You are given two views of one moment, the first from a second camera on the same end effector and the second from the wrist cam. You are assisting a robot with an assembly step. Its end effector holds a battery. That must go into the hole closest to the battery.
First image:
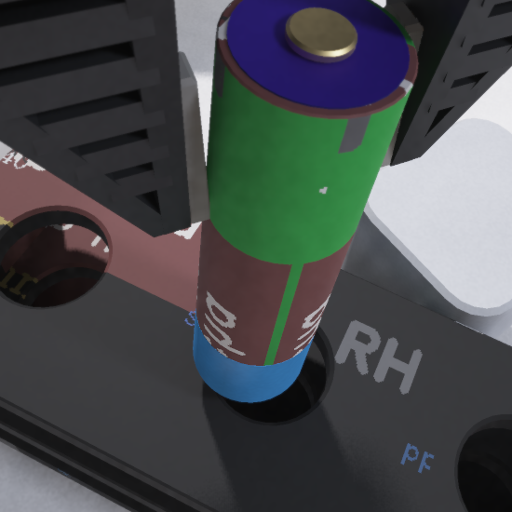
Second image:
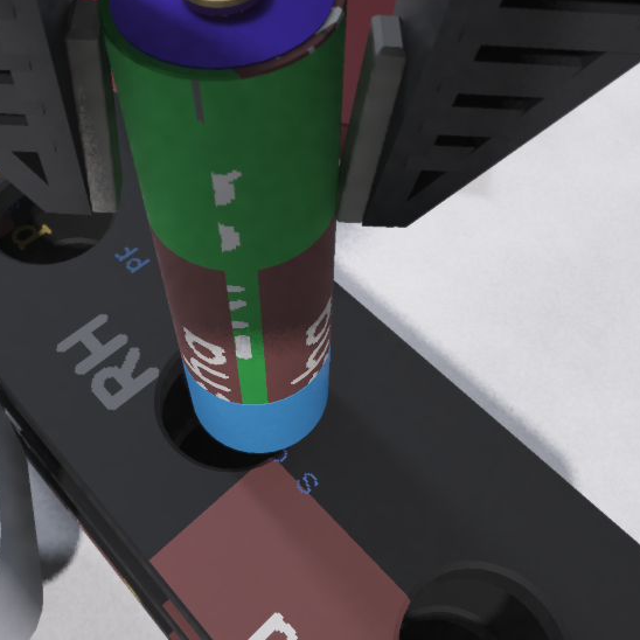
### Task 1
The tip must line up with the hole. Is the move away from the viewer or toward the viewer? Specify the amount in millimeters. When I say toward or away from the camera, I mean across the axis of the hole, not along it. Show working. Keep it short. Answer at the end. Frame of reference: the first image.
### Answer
The first image: tip at (249, 348), hole at (272, 361)
The second image: tip at (259, 388), hole at (231, 396)
Let g be the gap along the axis, d the offset away from the first image's camera, and s the offset to the right in the first image
s ≈ -4.1 mm
In the first image it looks 1.4 mm out along the axis: 0.37 g + 0.93 d + 0.04 s = 1.4
In the second image it looks 1.0 mm out along the axis: 0.44 g - 0.77 d + 0.46 s = 1.0
Solving: g = 5.6 mm, d = -0.5 mm
Answer: away, 0.5 mm

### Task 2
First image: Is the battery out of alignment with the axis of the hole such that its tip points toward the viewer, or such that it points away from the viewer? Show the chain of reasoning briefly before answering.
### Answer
If it were straight, the battery would be seen about 23° from end-on
It's seen about 25° from end-on
Its rear end leans 25 - 23 = 2° away from the viewer, so its tip points toward the viewer
Answer: toward
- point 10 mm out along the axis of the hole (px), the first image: (276, 338)
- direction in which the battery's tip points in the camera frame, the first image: [-0.17, 0.60, 0.78]
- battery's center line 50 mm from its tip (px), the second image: (235, 131)
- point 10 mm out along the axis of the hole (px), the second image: (230, 362)
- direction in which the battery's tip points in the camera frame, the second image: [0.04, 0.61, 0.79]
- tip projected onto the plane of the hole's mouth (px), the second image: (259, 406)
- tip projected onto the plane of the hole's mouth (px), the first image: (247, 361)

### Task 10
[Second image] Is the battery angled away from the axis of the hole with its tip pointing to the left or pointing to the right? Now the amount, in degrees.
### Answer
right, 3°

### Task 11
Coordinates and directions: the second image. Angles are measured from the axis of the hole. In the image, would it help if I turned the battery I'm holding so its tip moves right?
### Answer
No

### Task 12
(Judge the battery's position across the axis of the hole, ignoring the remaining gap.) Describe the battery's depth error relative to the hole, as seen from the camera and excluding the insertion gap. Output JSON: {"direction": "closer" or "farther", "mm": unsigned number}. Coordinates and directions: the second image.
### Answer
{"direction": "closer", "mm": 1.5}

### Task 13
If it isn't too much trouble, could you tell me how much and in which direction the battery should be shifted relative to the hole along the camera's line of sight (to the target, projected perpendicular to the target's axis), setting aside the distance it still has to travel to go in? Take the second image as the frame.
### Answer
1.5 mm away from the camera
